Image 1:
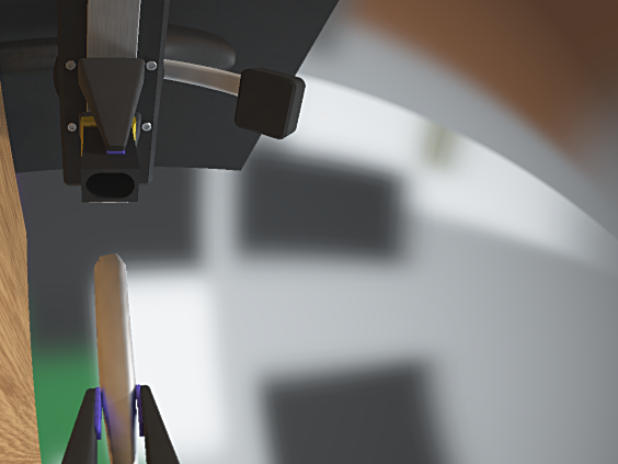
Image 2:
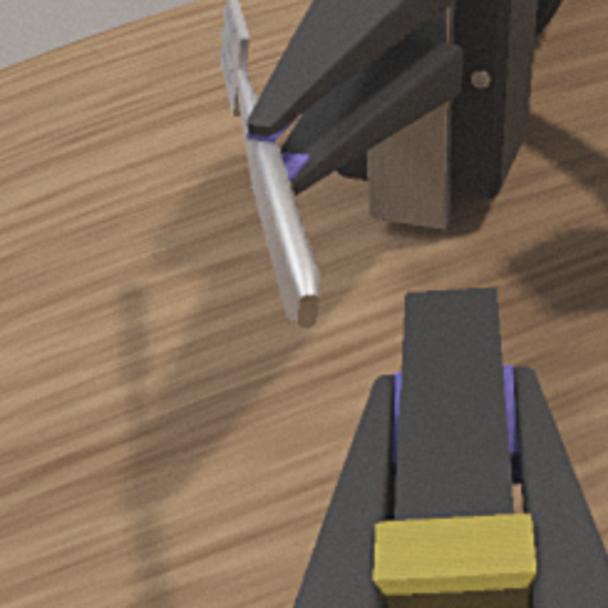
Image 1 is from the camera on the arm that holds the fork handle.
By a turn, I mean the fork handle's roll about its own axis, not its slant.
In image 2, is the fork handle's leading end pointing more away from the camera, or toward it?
toward

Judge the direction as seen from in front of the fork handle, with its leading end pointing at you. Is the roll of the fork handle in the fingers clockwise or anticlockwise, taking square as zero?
clockwise

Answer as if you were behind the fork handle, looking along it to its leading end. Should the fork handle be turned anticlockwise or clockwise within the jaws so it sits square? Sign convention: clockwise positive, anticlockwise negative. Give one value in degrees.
10
